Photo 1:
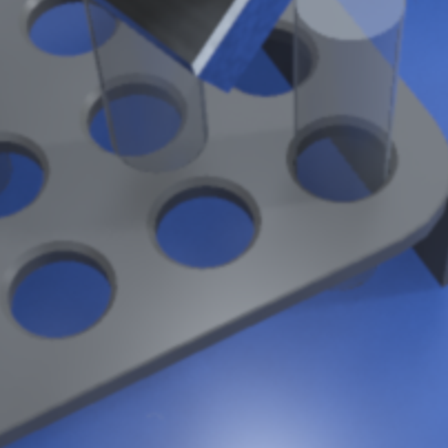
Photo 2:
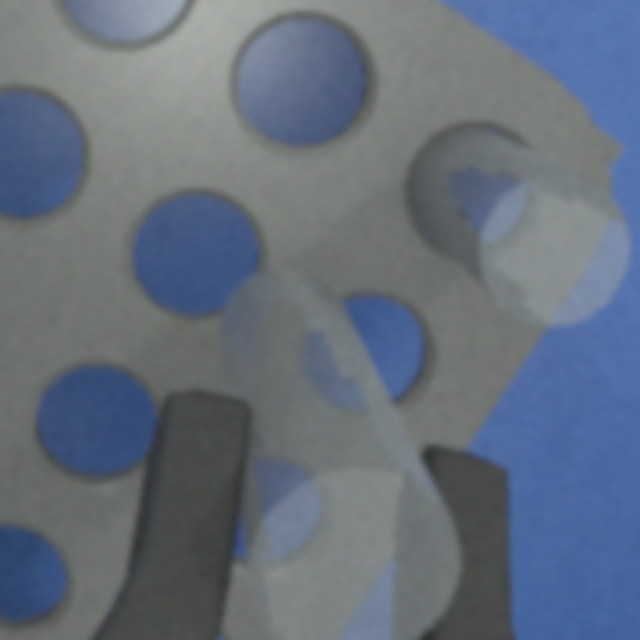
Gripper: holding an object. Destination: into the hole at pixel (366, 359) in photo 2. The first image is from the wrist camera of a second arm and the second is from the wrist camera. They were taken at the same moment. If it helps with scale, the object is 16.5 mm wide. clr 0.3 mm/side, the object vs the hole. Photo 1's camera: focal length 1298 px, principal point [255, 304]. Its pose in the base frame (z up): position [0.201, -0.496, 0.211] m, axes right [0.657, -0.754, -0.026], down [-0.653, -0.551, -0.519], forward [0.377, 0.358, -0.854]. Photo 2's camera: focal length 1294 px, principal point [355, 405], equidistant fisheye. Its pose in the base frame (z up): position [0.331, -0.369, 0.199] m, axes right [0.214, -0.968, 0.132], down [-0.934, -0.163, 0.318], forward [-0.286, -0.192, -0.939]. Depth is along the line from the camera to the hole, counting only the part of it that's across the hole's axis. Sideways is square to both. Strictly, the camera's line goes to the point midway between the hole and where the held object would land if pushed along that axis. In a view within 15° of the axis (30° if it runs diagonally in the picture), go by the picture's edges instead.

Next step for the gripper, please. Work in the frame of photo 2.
Move the object 8.7 mm right and 10.8 mm to the far side. Then guide it straight in.
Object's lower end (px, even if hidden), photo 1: [159, 137]
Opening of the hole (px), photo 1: [204, 221]
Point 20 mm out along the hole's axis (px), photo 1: [196, 148]
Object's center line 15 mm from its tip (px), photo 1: [151, 77]
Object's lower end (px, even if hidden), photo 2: [283, 328]
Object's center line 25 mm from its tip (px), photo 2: [301, 388]
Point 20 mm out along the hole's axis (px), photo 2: [390, 406]
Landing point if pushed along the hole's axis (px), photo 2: [278, 313]
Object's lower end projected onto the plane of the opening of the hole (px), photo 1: [164, 166]

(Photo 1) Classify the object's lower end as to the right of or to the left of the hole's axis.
Left

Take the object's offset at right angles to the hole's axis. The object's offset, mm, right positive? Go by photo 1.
-5.6 mm
